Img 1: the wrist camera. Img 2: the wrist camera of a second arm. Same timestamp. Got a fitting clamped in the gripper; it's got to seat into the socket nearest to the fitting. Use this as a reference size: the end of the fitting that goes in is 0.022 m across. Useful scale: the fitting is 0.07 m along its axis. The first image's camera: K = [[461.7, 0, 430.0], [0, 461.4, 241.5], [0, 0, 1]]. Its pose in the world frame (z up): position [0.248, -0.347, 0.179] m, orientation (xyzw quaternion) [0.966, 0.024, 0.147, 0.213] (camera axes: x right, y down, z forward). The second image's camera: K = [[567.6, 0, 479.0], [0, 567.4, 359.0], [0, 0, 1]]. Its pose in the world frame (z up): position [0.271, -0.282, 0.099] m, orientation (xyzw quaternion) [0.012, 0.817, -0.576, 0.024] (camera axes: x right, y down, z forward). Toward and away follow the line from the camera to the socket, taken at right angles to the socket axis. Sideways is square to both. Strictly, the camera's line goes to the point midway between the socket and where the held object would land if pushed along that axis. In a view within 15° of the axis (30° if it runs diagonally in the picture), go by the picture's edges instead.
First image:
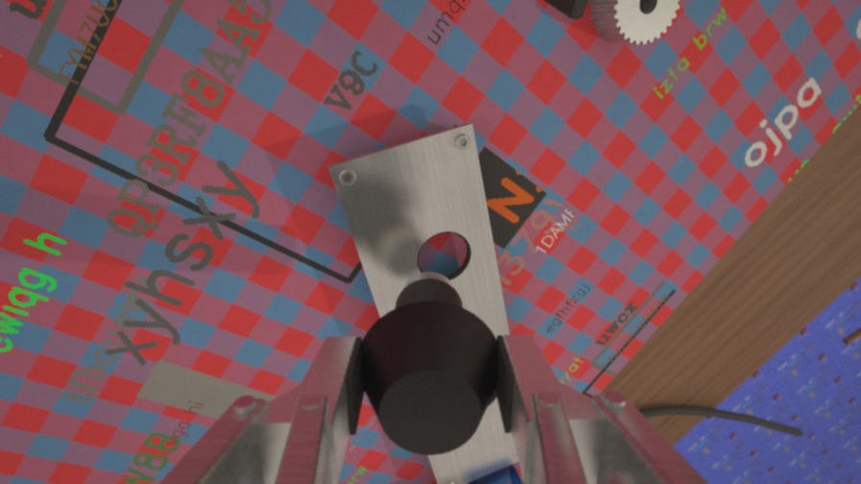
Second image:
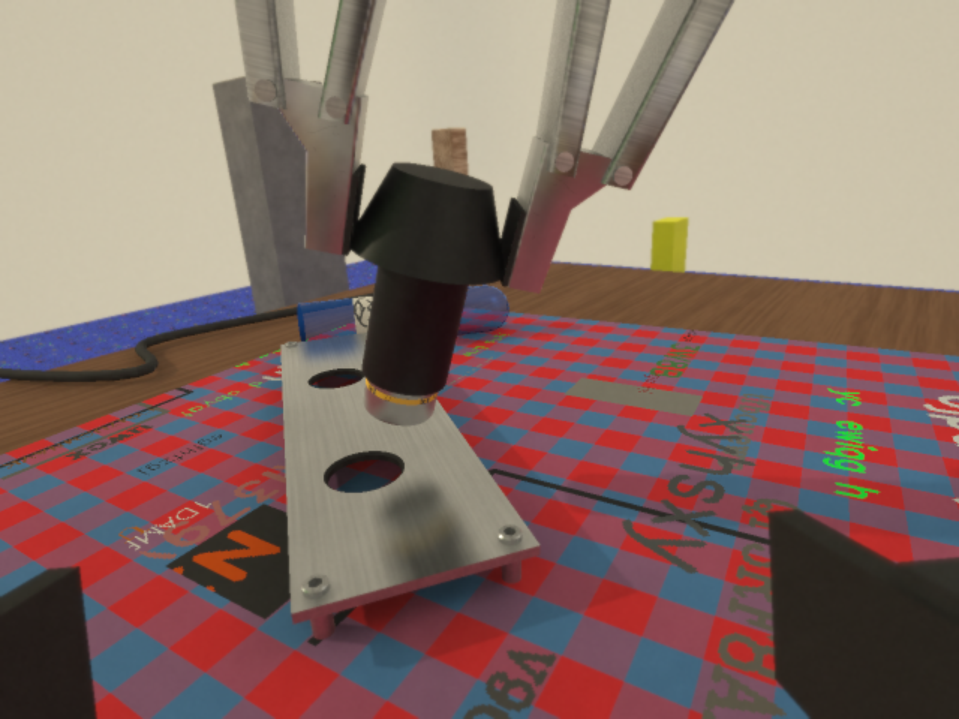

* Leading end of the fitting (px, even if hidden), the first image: [428, 296]
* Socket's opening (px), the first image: [444, 257]
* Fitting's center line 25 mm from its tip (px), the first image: [429, 327]
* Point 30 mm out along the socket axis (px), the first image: [468, 293]
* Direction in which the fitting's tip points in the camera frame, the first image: [-0.01, -0.32, 0.95]
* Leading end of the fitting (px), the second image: [398, 406]
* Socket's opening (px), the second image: [364, 470]
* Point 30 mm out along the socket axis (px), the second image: [351, 378]
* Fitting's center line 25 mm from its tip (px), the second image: [412, 333]
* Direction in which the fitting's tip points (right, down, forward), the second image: [-0.22, 0.88, 0.41]
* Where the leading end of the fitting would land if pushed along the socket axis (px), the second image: [403, 454]
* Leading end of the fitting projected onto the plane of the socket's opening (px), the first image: [418, 276]
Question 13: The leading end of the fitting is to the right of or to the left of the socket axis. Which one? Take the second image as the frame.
Right
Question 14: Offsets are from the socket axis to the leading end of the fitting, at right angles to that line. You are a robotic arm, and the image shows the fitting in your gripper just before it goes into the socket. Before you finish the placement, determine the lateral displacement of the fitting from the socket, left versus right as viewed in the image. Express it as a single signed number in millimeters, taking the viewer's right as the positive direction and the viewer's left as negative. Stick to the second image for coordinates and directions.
+12.4 mm
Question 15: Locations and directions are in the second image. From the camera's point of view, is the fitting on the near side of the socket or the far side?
The far side.
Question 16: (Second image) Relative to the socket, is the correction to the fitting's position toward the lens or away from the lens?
Toward the lens
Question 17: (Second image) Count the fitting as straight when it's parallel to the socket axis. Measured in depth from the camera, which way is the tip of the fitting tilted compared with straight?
Away from the camera
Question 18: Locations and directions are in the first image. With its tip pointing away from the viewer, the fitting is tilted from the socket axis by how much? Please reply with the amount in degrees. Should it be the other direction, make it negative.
13
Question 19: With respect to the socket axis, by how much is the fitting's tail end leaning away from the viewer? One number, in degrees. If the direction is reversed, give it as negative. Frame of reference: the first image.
-13
